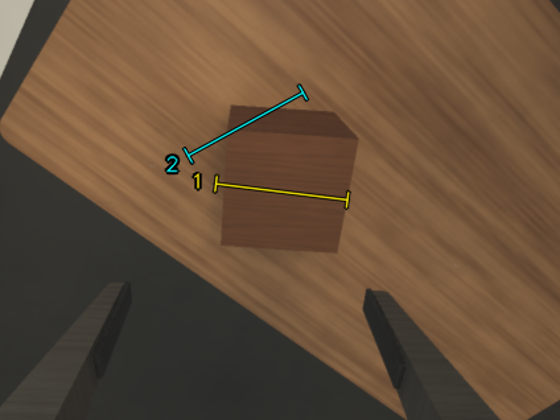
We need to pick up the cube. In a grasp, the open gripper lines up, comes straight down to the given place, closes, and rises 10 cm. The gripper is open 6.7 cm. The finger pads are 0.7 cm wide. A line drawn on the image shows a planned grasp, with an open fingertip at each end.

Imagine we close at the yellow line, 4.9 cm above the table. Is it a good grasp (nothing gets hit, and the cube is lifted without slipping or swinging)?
Yes.
